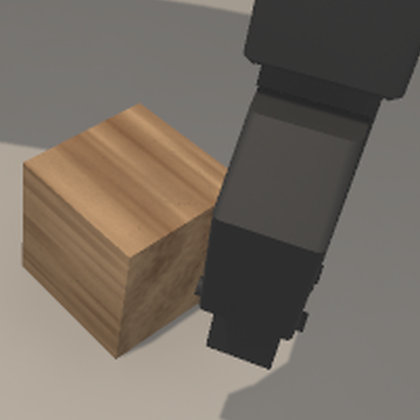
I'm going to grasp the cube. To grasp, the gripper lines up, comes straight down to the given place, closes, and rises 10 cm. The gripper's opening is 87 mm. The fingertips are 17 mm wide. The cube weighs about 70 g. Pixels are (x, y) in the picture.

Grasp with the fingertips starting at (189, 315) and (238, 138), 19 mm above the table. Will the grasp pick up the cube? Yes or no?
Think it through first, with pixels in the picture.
Way in: clear.
The fingers overlap it by 30 mm from their tips.
They meet a corner or a slope.
That's too steep for friction to hold.
Answer: No
